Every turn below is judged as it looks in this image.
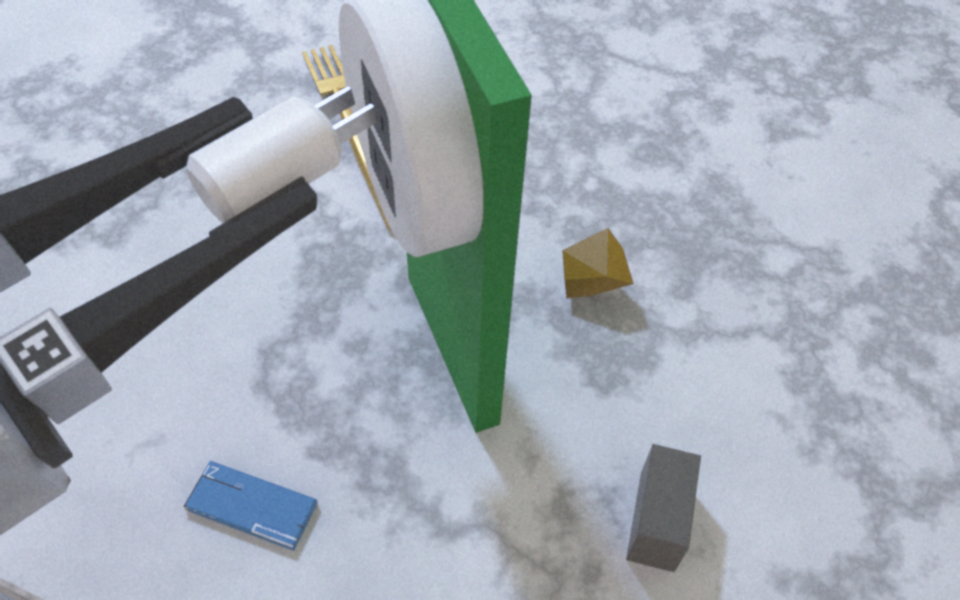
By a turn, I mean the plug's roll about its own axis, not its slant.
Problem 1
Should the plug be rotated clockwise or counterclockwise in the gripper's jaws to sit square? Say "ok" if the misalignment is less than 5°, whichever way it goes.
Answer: Clockwise
